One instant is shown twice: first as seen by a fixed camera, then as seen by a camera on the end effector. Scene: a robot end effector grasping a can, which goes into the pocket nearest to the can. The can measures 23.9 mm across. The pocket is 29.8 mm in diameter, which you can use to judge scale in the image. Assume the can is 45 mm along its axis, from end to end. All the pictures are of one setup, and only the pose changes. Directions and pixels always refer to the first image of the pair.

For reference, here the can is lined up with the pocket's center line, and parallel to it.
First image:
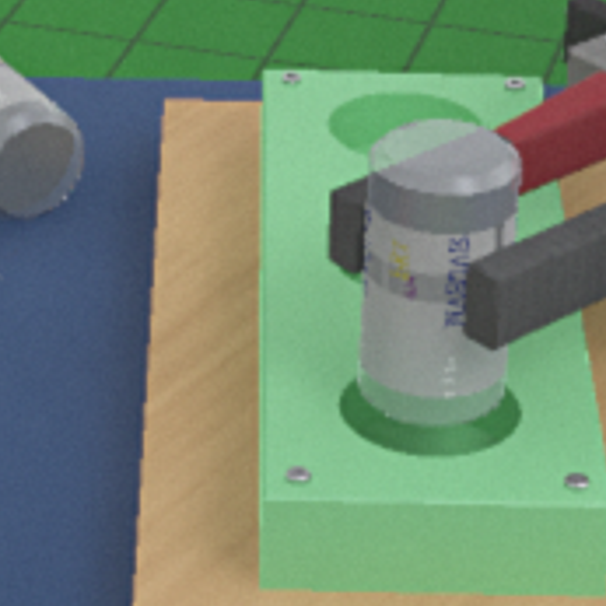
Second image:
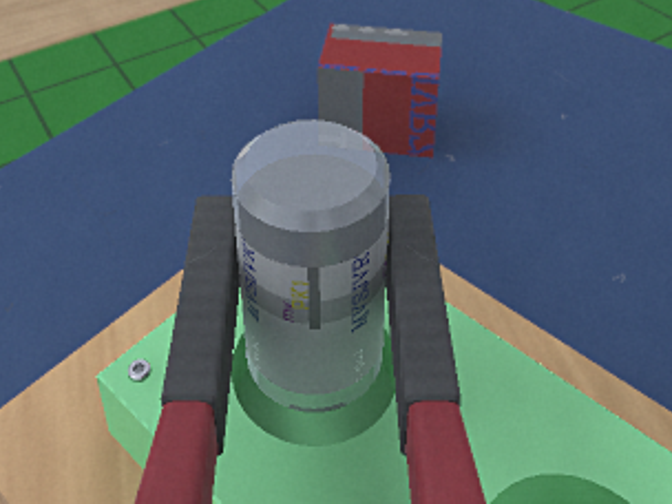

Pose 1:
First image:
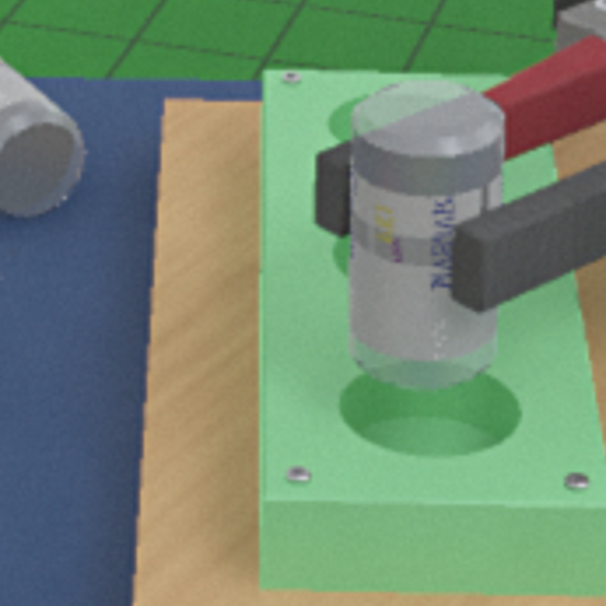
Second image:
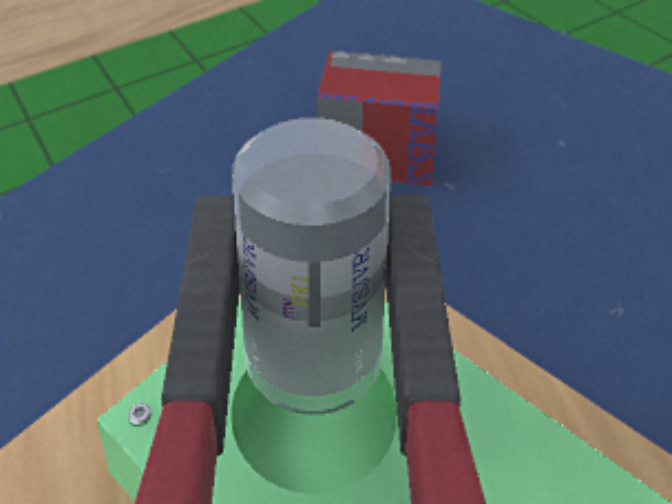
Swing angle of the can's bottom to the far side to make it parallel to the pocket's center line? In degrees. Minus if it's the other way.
-1

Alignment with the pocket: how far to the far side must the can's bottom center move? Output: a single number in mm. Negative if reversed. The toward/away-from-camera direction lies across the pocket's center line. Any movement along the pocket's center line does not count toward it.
+1.7

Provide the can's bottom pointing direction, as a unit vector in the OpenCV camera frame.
[-0.02, 0.91, 0.42]

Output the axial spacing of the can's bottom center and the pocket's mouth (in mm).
10.4

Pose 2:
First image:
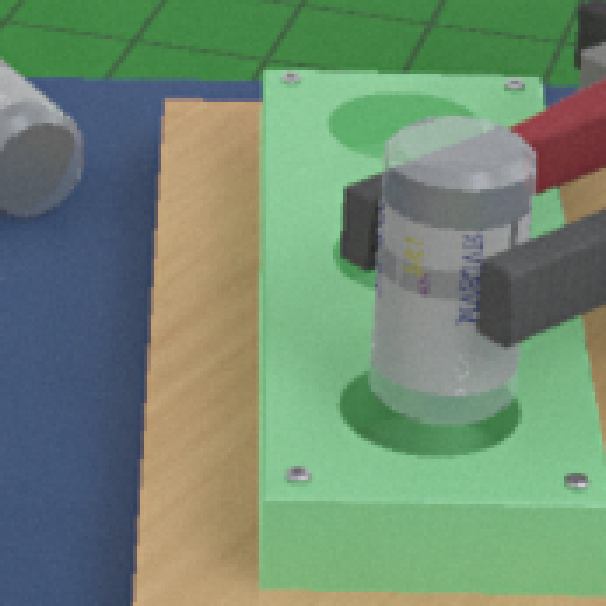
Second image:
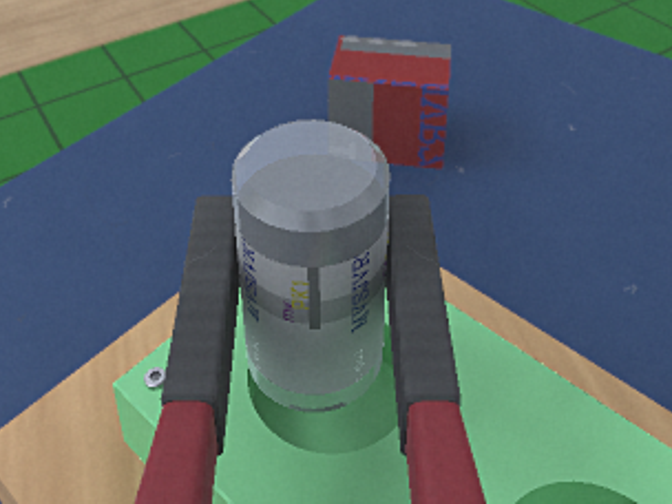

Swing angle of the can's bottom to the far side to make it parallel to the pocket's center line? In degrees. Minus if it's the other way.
+1

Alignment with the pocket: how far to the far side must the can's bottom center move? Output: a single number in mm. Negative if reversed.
+2.2

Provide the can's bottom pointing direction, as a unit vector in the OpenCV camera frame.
[-0.06, 0.92, 0.38]

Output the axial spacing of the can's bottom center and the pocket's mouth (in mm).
4.1

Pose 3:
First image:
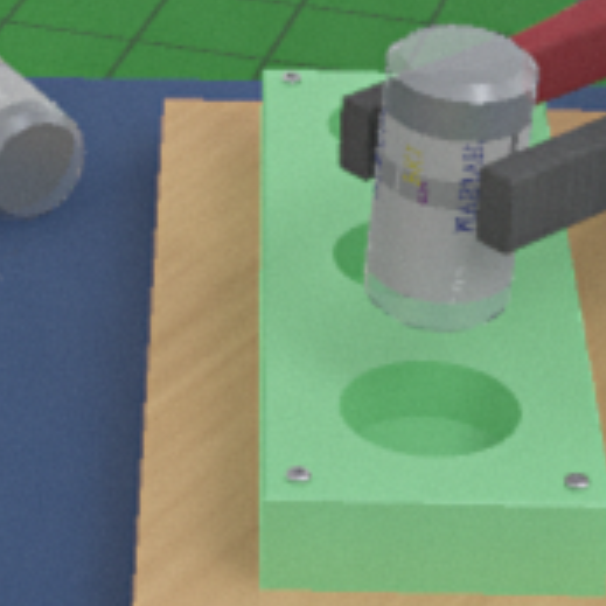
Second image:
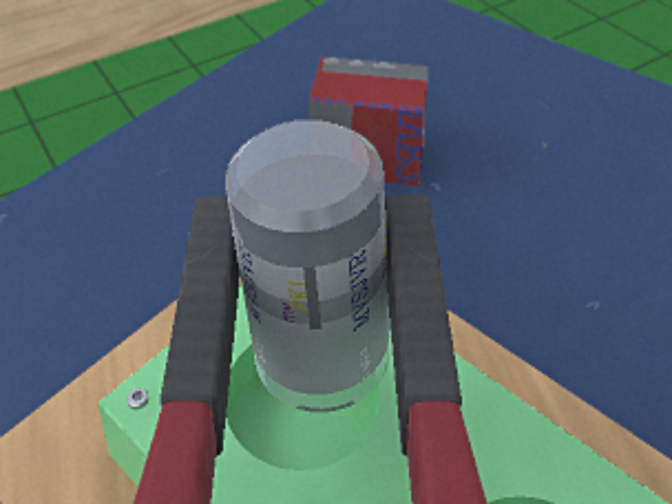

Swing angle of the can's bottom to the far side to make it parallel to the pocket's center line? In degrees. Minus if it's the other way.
-2

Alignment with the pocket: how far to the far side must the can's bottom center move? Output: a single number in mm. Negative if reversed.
-6.0

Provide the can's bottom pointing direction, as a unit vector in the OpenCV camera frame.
[-0.09, 0.90, 0.43]

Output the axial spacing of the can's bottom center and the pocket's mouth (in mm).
16.8
